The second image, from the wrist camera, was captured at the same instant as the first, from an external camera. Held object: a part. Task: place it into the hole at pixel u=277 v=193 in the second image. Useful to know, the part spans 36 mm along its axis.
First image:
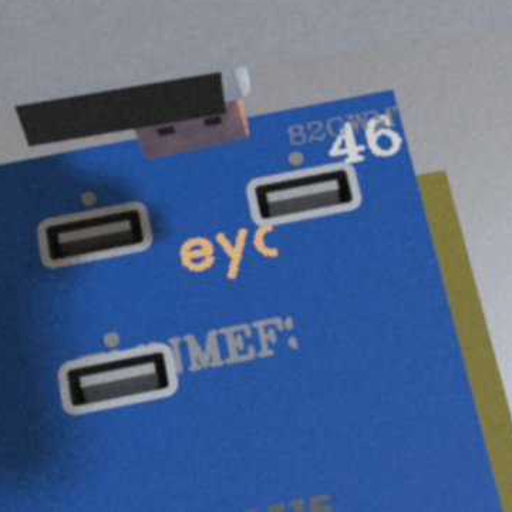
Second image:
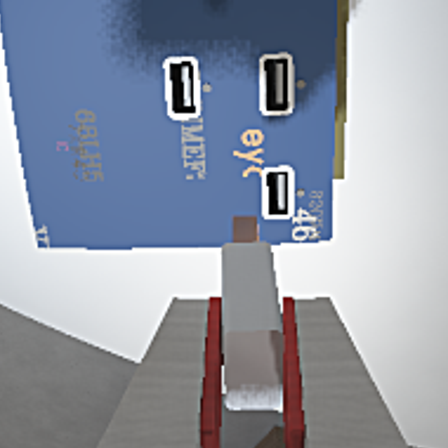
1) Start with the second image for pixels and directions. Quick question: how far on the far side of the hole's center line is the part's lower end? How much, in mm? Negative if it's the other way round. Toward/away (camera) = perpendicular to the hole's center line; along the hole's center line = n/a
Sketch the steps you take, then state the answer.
The second image: tip at (244, 243), hole at (277, 193)
The first image: tip at (195, 132), hole at (303, 194)
Let g be the gap along the axis, d the offset away from the second image's camera, and s the offset to the right in the second image
s ≈ -8.0 mm
In the second image it looks 8.3 mm out along the axis: 0.53 g + 0.85 d + 0.04 s = 8.3
In the first image it looks -11.8 mm across the axis (right is positive): 0.98 d - 0.2 s = -11.8
Solving: g = 38.2 mm, d = -13.7 mm
=> -13.7
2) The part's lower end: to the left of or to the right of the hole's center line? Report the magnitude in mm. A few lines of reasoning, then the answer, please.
Tip at (244, 243), hole at (277, 193)
Gap along the axis ≈ 38.0 mm
Pushed straight in, it lands at (238, 147)
Its miss has a component of 34.3 px to the left
Scale that way ≈ 4.26 px/mm
Offset = 34.3 / 4.26 = 8.1 mm
=> left, 8.1 mm
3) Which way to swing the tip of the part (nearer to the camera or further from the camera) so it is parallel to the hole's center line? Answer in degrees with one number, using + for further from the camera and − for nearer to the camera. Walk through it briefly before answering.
If it were straight, the part would be seen about 36° from end-on
It's seen about 31° from end-on
Its rear end leans 36 - 31 = 5° nearer to the camera, so its tip points further from the camera
=> -5
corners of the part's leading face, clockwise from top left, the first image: (141, 126), (243, 105), (249, 138), (146, 160)
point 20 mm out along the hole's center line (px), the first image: (298, 121)
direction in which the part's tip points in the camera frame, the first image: [0.11, 0.47, 0.88]
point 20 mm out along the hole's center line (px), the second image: (285, 241)
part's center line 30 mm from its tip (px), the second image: (251, 345)
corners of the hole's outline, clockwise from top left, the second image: (266, 171), (288, 170), (288, 214), (267, 215)
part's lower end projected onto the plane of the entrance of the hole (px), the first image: (219, 272)
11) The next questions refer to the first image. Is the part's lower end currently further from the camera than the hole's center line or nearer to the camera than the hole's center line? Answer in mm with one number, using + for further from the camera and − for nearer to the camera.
-9.9
